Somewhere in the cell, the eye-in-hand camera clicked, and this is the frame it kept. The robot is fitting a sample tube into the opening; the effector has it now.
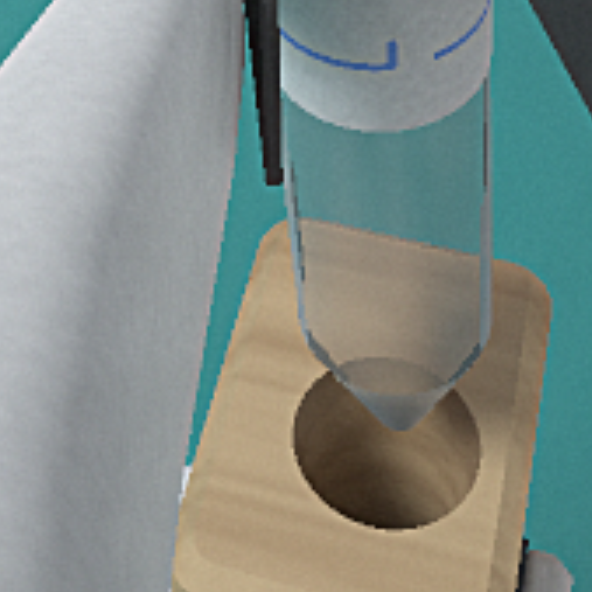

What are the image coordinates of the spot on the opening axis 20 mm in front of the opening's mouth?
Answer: (395, 306)

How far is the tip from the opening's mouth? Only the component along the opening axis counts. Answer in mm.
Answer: 2.9 mm

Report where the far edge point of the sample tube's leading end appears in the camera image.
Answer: (401, 389)

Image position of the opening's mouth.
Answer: (386, 439)

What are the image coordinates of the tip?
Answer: (399, 410)

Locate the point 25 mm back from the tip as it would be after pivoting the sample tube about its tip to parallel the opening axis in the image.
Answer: (412, 237)

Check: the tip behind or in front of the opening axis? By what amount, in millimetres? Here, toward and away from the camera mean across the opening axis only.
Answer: 1.4 mm behind

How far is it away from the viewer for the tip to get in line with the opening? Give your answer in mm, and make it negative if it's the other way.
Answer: -1.4

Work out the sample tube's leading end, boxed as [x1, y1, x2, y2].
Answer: [377, 389, 422, 430]

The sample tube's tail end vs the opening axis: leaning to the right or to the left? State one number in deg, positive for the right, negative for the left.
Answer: -4

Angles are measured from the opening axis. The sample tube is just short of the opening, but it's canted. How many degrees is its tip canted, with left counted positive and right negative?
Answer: -4°

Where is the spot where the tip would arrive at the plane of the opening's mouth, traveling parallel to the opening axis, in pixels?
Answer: (398, 427)

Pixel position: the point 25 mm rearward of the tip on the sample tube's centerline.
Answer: (390, 237)

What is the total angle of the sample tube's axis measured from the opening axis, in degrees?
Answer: 4
